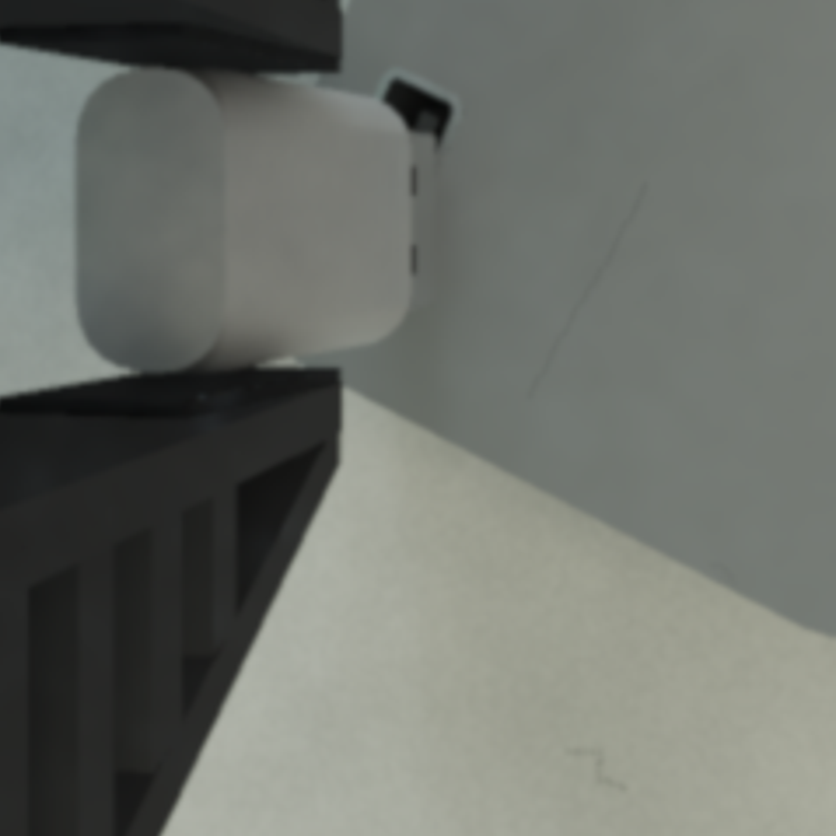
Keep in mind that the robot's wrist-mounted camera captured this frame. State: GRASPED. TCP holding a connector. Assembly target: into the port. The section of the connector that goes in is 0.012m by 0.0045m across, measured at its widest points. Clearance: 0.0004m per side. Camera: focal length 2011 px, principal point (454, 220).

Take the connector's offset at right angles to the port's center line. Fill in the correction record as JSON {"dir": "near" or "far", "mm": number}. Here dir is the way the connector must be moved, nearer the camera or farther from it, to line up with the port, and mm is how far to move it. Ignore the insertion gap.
{"dir": "far", "mm": 1}

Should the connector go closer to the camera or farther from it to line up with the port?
Farther

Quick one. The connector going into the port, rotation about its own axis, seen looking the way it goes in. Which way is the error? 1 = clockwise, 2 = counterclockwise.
2

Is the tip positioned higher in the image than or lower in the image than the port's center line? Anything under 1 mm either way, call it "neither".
Lower

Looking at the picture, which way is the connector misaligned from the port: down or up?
Down

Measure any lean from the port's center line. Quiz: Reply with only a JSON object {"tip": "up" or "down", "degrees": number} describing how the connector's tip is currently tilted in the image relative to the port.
{"tip": "down", "degrees": 5}

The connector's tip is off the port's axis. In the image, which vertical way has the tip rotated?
Down

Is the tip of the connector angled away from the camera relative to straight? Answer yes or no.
yes

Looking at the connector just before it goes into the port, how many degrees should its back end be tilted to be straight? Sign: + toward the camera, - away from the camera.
-4°

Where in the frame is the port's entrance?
(390, 171)

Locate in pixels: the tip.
(405, 220)

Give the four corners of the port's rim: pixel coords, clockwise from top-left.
(392, 74), (456, 105), (389, 267), (326, 235)

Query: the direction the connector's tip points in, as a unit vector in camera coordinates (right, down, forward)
[0.27, 0.00, 0.96]

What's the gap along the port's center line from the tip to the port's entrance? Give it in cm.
0.3 cm

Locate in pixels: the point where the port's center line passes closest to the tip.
(378, 174)

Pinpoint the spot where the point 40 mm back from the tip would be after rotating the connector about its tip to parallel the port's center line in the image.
(138, 297)

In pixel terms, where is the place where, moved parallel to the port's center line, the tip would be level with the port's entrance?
(417, 216)

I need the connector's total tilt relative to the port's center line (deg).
6°
